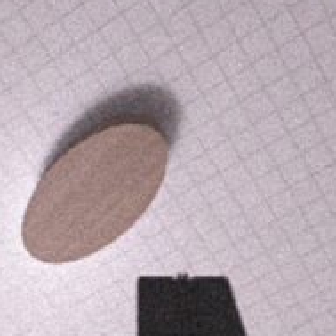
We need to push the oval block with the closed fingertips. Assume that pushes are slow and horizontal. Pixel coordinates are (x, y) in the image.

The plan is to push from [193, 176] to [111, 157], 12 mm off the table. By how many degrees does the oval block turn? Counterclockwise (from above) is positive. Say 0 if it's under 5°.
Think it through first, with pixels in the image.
In the image, it goes mostly left.
The center of mass is at [94, 188].
The push's line passes above the center of mass.
Pushing left, above the center of mass, turns it counterclockwise.
Answer: 28
